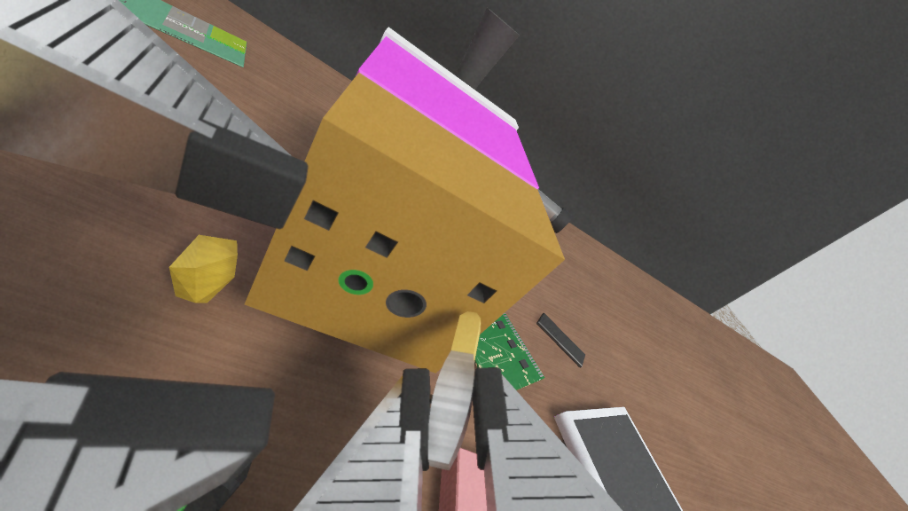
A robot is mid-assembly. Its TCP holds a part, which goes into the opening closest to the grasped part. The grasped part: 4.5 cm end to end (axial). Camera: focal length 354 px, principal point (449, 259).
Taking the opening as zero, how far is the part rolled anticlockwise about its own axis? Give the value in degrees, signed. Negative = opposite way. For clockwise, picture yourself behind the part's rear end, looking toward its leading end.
35
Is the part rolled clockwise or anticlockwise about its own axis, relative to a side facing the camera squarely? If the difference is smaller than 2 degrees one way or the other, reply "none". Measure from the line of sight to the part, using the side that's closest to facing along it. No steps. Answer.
anticlockwise
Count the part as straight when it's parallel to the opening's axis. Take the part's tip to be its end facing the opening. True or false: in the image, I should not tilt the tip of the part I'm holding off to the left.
False
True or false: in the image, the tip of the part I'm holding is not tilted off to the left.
True
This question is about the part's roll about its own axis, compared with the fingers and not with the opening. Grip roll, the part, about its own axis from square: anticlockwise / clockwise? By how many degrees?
anticlockwise, 2 degrees
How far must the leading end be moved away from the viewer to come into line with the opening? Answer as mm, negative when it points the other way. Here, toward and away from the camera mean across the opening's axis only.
-5.8
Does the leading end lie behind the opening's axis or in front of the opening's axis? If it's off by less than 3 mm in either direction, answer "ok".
behind
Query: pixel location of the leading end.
(471, 315)
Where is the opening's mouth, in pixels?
(481, 293)
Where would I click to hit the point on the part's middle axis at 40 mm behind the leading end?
(443, 443)
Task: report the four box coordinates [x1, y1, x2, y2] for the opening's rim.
[466, 282, 497, 303]
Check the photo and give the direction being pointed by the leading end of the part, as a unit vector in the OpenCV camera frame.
[0.21, -0.64, 0.73]
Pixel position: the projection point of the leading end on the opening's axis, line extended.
(482, 302)
